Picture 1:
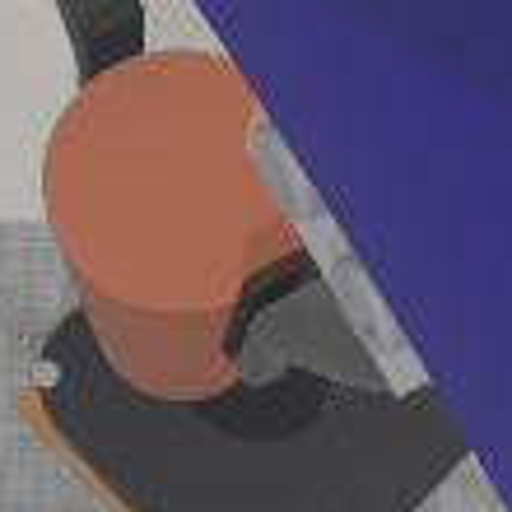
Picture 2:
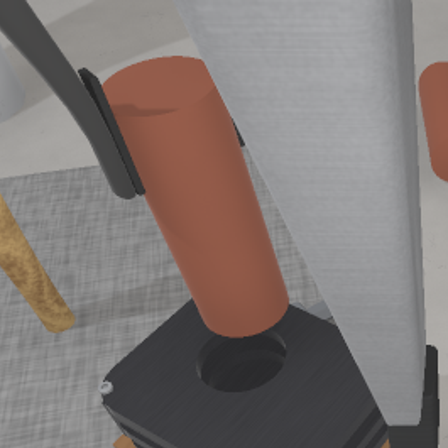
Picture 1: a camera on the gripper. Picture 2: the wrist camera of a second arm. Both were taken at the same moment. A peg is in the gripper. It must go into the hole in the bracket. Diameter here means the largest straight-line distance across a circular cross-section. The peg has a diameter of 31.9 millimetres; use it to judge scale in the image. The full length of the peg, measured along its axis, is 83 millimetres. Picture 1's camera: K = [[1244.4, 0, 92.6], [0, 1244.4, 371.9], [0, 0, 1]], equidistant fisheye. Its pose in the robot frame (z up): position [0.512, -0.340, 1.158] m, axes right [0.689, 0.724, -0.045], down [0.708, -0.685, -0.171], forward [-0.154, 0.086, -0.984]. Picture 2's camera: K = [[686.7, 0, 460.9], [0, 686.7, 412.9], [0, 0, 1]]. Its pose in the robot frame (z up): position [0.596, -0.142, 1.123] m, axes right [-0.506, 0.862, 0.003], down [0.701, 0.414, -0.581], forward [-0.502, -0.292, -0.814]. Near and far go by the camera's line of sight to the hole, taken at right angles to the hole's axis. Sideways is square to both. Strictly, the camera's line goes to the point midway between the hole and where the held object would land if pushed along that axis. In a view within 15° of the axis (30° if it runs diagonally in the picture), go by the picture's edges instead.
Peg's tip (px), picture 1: [182, 312]
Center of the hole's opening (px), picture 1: [260, 354]
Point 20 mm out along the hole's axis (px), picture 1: [270, 332]
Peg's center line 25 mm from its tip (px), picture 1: [181, 283]
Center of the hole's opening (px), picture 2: [241, 357]
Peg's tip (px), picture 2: [245, 305]
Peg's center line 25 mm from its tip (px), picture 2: [224, 252]
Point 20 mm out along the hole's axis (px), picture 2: [226, 319]
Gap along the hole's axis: 10.7 mm
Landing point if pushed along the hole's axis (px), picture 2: [252, 325]
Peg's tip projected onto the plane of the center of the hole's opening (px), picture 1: [181, 324]

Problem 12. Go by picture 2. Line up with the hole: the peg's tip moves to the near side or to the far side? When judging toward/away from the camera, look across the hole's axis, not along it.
Near side

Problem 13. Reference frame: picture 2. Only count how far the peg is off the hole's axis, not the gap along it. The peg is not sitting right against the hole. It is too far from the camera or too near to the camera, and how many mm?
Too far from the camera, by 13.9 mm.

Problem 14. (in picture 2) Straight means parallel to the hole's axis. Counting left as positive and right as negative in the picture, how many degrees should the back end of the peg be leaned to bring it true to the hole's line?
-2°

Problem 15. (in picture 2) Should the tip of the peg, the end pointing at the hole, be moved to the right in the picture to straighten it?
No

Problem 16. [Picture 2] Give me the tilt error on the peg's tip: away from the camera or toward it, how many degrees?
Toward the camera, 2°

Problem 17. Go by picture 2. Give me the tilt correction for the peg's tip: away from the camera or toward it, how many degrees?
Away from the camera, 2°

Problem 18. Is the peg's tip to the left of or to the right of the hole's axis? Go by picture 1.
Left

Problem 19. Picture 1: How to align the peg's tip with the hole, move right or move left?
Right

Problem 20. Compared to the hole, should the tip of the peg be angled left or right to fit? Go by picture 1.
Left.
